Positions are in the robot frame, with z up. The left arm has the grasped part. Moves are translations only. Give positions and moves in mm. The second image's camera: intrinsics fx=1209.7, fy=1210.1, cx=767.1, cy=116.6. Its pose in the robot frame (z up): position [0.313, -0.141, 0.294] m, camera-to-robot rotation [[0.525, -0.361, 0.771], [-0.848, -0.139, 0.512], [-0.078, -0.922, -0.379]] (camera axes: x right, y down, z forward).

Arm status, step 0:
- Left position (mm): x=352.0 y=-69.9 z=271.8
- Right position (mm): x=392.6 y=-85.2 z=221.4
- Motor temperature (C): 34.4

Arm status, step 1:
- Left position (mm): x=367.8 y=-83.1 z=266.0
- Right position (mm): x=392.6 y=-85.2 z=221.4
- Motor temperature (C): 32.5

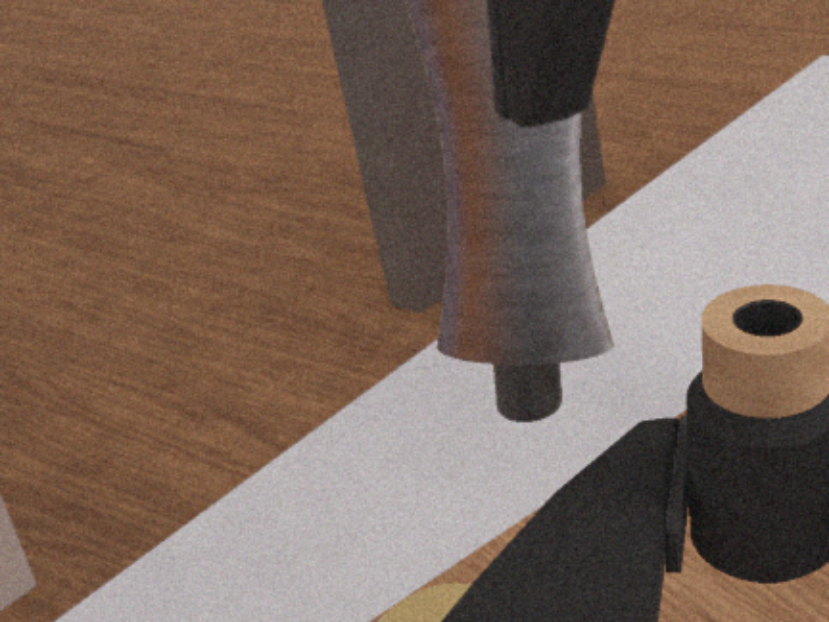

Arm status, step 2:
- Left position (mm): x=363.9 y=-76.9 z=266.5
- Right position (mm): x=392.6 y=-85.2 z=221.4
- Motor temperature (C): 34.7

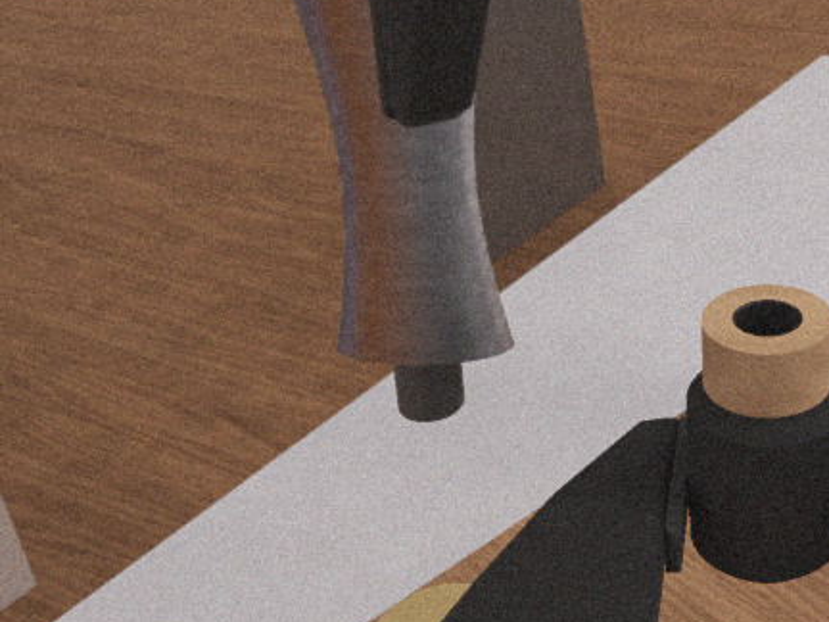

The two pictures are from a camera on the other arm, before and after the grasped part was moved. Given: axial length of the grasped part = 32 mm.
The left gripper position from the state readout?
x=363.9 y=-76.9 z=266.5
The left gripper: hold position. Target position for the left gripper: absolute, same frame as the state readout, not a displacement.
x=363.9 y=-76.9 z=266.5
